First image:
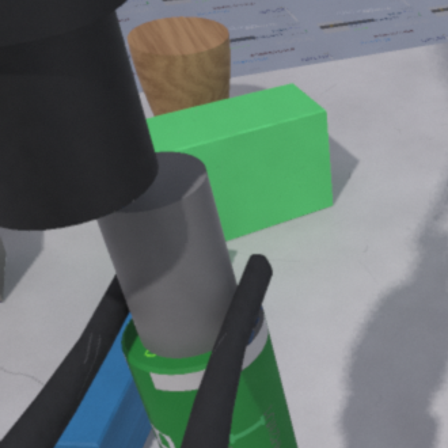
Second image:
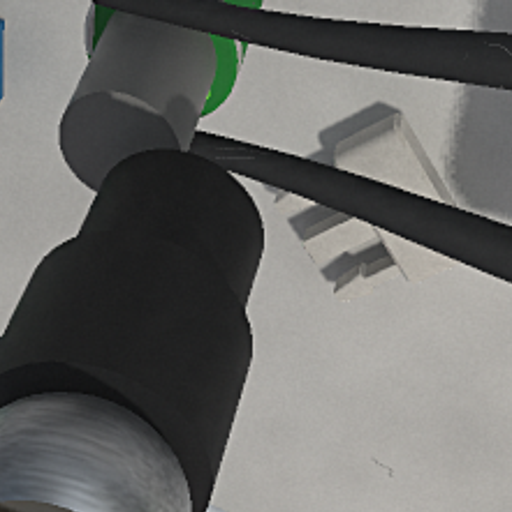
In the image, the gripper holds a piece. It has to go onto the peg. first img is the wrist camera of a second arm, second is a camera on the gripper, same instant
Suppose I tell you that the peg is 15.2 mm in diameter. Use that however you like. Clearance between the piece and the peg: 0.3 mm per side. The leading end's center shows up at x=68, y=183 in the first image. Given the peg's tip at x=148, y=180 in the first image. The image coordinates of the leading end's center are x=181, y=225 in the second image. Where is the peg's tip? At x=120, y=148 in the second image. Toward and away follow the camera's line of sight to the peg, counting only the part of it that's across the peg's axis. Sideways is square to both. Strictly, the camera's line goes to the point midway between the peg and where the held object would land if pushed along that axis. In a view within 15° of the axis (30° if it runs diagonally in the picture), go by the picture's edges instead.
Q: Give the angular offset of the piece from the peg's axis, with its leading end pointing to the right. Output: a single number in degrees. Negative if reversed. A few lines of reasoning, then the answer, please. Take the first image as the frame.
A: Leading end at x=68, y=183
20 mm back along its center line: x=14, y=28
If it were straight, that would be at x=10, y=29
The difference has a component of 3.9 px to the right
At about 10.22 px/mm, that's 3.9 / 10.22 = 0.4 mm
Its back end leans asin(0.4 / 20) = 1° that way, so its leading end points to the left
So: -1
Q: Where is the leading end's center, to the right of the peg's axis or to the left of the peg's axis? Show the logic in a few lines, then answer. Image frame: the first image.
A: Leading end at x=68, y=183, peg at x=148, y=180
Gap along the axis ≈ 5.5 mm
Pushed straight on, it lands at x=82, y=219
Its miss has a component of 75.0 px to the left
Scale that way ≈ 8.38 px/mm
Offset = 75.0 / 8.38 = 8.9 mm
So: Left
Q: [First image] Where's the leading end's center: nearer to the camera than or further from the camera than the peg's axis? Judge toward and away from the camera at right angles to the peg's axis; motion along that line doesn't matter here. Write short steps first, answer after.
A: The first image: leading end at x=68, y=183, peg at x=148, y=180
The second image: leading end at x=181, y=225, peg at x=120, y=148
Let g be the gap along the axis, d the offset away from the first image's camera, and s the offset to the right in the first image
s ≈ -8.9 mm
In the first image it looks 2.0 mm out along the axis: 0.87 g + 0.49 d + 0.02 s = 2.0
In the second image it looks 10.1 mm across the axis (right is positive): -0.7 d - 0.71 s = 10.1
Solving: g = 5.5 mm, d = -5.4 mm
So: Nearer
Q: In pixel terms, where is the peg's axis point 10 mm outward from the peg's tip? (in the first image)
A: x=127, y=114
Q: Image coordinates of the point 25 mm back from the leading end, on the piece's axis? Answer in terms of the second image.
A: x=136, y=339
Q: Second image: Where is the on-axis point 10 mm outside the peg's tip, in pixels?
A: x=102, y=190
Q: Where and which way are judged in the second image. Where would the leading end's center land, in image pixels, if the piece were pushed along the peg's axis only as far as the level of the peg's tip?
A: x=189, y=202
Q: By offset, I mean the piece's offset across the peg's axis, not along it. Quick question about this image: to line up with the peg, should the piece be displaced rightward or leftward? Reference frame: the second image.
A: It should be displaced leftward.
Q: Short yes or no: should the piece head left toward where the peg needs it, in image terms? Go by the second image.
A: Yes
